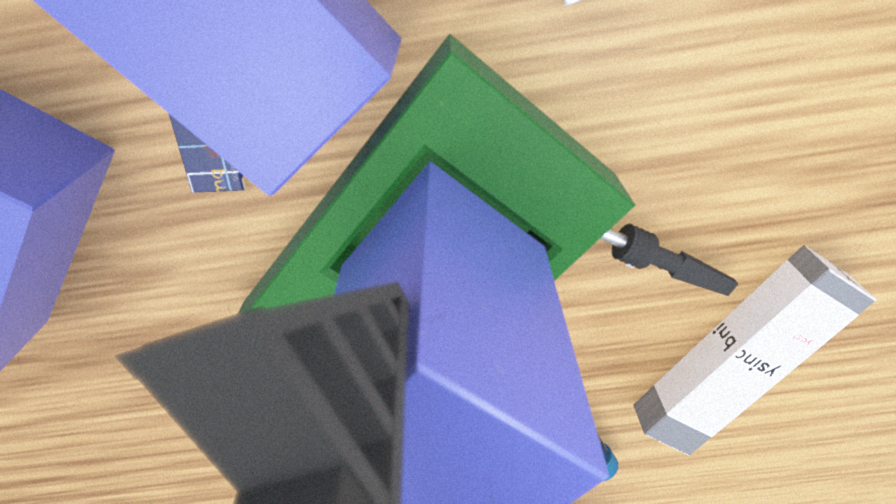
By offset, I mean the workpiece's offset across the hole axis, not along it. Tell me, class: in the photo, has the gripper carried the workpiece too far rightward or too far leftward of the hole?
It has carried it too far rightward.

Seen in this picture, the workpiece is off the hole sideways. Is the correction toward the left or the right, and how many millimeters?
Toward the left, 1 mm

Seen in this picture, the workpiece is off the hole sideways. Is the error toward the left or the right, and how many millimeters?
Toward the right, 1 mm

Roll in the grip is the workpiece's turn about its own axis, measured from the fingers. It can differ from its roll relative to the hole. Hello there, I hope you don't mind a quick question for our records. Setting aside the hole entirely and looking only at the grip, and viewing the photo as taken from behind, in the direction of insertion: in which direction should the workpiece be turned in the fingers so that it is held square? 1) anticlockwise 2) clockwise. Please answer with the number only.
2

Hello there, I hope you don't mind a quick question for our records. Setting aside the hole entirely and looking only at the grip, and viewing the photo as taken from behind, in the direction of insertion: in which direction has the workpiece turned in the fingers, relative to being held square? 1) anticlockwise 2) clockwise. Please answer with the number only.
1

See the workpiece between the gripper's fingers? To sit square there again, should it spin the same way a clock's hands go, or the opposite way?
It should spin the same way as a clock's hands, by 30.4°.

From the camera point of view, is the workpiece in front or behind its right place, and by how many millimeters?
In front, 2 mm

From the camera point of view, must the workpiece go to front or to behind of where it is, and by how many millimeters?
To behind, 2 mm

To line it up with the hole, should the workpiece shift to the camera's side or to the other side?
the other side
